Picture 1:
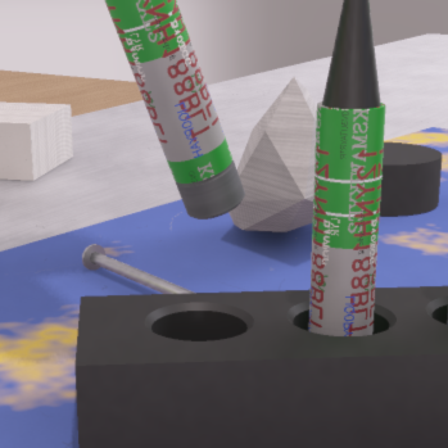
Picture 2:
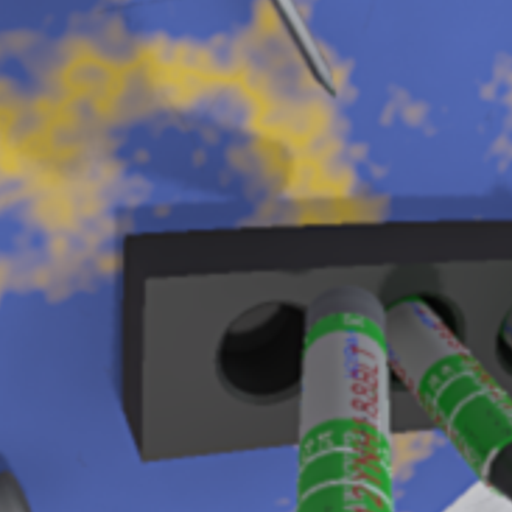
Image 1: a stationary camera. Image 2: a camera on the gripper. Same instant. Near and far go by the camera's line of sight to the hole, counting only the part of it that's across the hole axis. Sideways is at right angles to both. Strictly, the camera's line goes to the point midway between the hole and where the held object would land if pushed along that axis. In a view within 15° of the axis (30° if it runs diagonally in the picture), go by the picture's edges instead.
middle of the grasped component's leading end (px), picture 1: [217, 206]
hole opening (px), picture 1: [199, 320]
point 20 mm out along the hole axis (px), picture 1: [199, 239]
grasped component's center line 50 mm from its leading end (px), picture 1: [145, 13]
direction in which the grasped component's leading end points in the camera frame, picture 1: [0.34, 0.83, 0.45]
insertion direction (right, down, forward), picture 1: [0.01, 0.94, 0.34]
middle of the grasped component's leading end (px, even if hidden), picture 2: [345, 316]
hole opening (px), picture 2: [272, 354]
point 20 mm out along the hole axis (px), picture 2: [301, 401]
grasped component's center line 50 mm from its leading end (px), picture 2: [344, 489]
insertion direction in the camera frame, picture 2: [-0.38, -0.57, 0.73]
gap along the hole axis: 23 mm
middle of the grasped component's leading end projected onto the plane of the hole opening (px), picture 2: [307, 268]
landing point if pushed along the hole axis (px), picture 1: [216, 292]
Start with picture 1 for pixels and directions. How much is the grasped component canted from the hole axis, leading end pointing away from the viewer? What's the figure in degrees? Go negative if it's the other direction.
9
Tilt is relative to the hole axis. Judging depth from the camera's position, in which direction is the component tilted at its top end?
Toward the camera's position
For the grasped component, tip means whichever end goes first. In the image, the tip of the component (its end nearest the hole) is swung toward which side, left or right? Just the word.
right
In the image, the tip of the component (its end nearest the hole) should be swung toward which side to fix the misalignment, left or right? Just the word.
left
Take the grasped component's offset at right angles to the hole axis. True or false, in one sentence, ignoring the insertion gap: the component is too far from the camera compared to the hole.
True, it is too far from the camera.
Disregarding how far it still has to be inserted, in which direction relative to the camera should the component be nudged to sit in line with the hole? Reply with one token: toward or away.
toward
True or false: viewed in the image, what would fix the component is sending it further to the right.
False
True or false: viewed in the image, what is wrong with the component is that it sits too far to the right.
True
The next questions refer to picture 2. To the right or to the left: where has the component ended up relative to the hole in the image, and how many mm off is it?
To the right, 17 mm
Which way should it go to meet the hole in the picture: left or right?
Left
